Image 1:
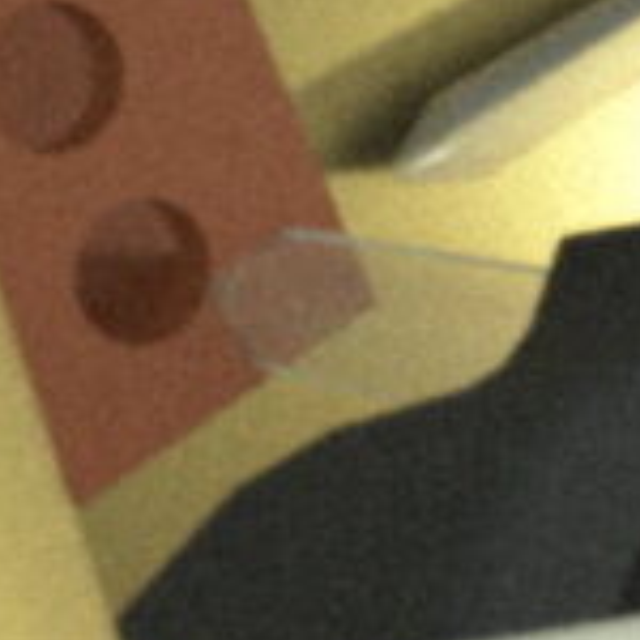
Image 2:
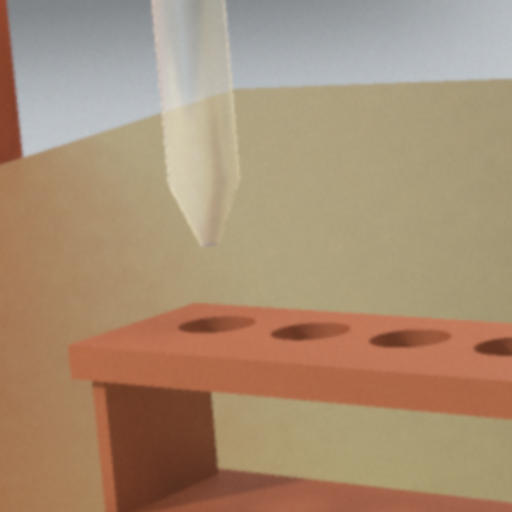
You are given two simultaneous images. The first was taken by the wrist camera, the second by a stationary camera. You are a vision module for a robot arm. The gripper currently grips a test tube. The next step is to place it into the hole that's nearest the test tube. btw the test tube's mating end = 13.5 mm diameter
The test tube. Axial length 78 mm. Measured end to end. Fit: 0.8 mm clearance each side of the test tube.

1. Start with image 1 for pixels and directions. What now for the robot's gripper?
It's lined up and straight, so push it straight in.
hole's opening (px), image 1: x=144, y=271
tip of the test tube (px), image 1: x=226, y=288
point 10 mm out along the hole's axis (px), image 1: x=196, y=282
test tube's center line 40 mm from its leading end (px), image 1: x=489, y=340
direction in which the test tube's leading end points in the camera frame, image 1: [-0.73, -0.06, 0.68]
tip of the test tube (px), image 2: x=209, y=244
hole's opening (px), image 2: x=216, y=324
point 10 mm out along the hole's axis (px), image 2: x=212, y=273
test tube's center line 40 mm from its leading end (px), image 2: x=191, y=33
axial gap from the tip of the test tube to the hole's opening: 15.6 mm
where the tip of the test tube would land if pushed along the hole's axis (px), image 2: x=216, y=324
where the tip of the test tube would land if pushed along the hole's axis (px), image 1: x=144, y=271
